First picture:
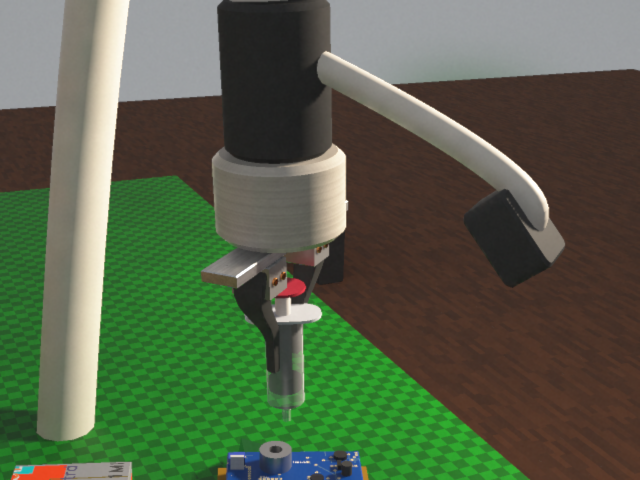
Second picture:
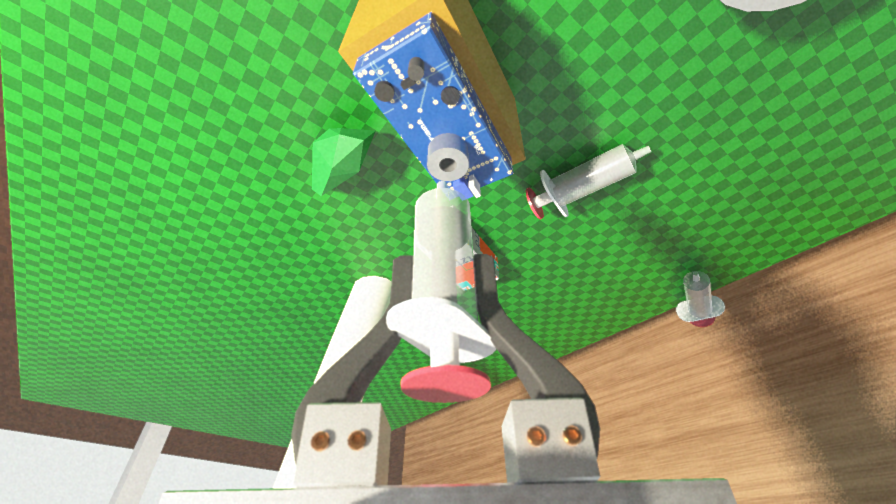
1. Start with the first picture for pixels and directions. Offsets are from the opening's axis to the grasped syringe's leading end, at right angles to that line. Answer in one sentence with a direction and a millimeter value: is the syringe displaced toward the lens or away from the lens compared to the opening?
It is displaced 0.9 mm toward the lens.
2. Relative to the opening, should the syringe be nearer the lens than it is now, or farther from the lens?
Farther
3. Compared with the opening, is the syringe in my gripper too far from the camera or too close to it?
It's too close to the camera.
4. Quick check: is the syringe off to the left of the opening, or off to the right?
It's off to the right.
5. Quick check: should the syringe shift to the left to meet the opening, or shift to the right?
It should shift to the left.
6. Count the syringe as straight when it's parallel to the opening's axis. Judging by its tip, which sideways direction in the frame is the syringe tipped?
Right
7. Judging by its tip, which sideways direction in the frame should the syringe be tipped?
Left
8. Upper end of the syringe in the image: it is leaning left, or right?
left
